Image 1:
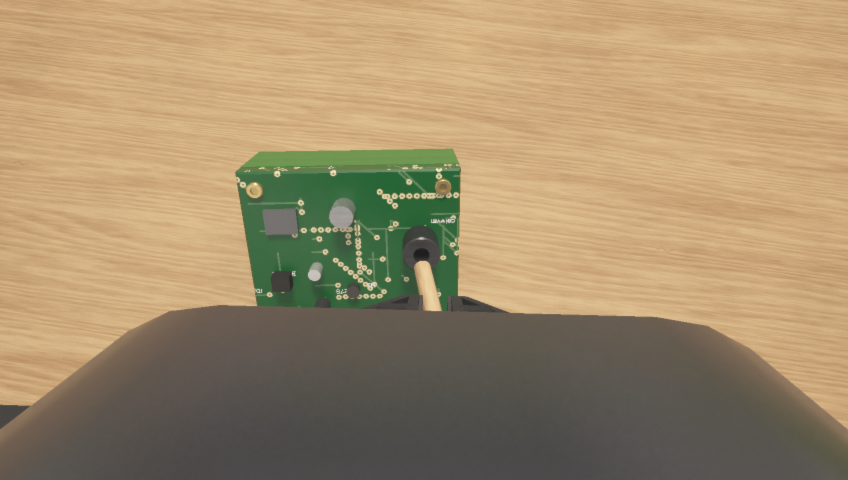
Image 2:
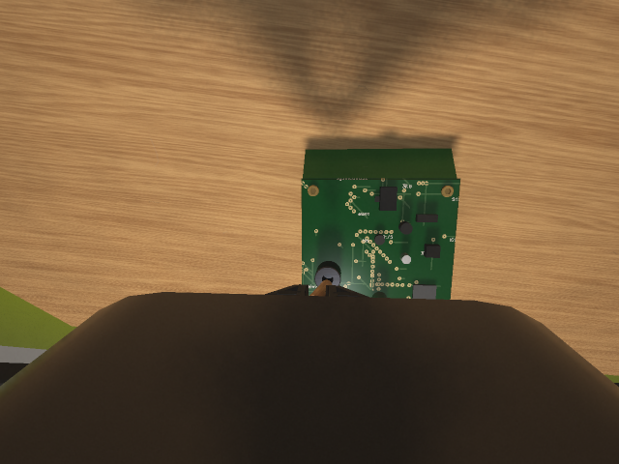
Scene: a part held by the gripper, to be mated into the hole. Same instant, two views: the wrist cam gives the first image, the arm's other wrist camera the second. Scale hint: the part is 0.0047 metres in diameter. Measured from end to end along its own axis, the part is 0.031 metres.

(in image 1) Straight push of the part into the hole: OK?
No. Swing the part's back end 5 degrees left and 8 degrees toward the camera, pivoting on its leading end. Then slide it straight in.

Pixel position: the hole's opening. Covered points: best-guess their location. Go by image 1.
(421, 255)

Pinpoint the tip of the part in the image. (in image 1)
(422, 267)

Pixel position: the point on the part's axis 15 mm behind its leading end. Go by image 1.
(429, 299)

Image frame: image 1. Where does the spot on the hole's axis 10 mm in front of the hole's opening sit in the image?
(422, 270)

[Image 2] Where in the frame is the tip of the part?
(326, 285)

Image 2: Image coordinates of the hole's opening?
(327, 279)

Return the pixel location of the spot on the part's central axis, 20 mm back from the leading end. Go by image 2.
(318, 295)

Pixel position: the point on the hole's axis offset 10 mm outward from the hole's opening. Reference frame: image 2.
(326, 286)

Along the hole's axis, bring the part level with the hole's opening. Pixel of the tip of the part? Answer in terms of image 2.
(327, 279)

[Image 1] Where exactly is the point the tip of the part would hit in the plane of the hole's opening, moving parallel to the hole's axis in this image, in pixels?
(421, 255)

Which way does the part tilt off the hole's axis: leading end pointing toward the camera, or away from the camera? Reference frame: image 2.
Away

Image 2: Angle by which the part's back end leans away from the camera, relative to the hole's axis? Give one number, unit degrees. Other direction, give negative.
-7

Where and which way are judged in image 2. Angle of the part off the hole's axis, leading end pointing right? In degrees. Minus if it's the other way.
6

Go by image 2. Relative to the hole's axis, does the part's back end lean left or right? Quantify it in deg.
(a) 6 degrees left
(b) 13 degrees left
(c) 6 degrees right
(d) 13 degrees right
a
